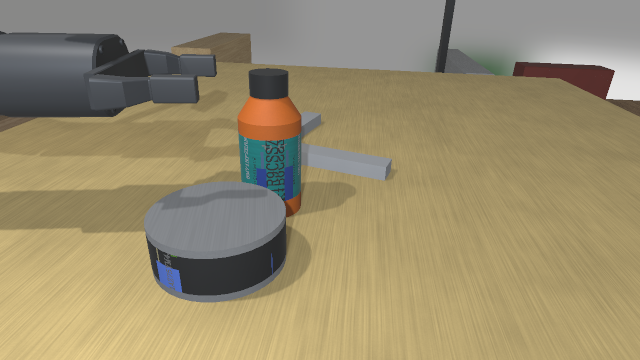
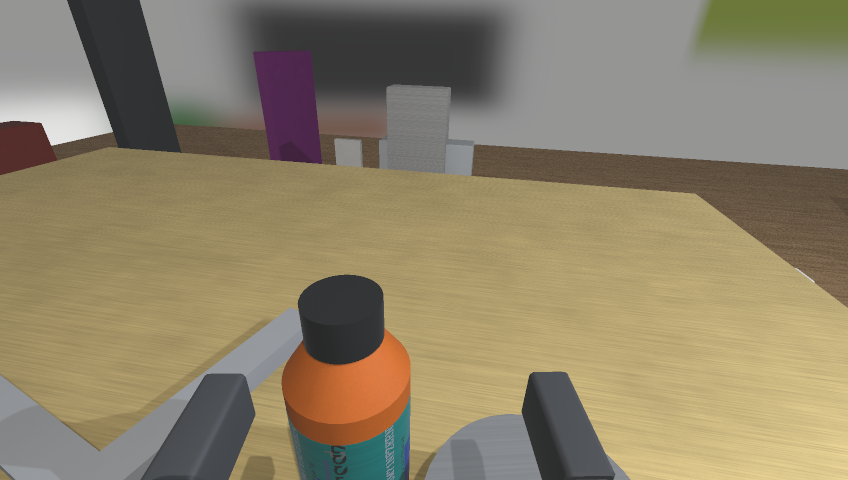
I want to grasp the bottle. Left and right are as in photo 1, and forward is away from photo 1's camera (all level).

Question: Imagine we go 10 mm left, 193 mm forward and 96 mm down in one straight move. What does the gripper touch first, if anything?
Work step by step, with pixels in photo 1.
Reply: Path of the gripper's tip: [207, 75] to [247, 125]
Height above the table: 108 mm to 12 mm
After 186 mm, the body of the gripper hits the table at [134, 143].
Answer: The table
